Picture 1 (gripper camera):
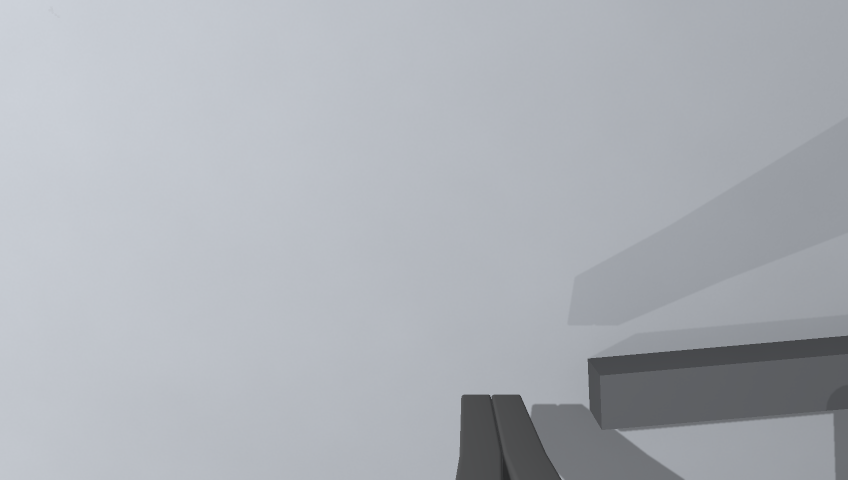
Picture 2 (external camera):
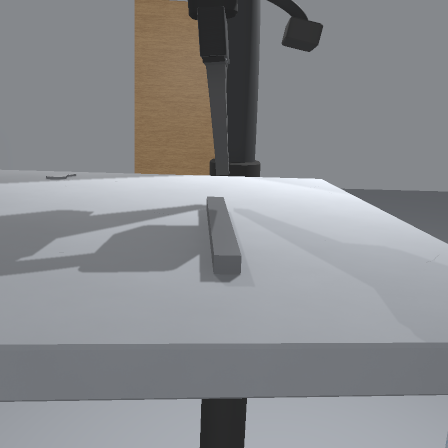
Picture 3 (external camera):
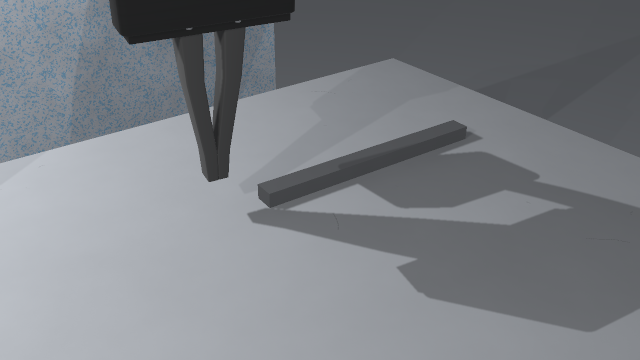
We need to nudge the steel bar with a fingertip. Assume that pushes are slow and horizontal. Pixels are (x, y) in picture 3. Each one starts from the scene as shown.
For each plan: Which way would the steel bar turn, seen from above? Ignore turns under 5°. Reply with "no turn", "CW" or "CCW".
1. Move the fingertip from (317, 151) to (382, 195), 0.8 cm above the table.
CCW
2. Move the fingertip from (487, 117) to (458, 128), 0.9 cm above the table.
no turn
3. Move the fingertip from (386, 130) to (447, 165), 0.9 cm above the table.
CW
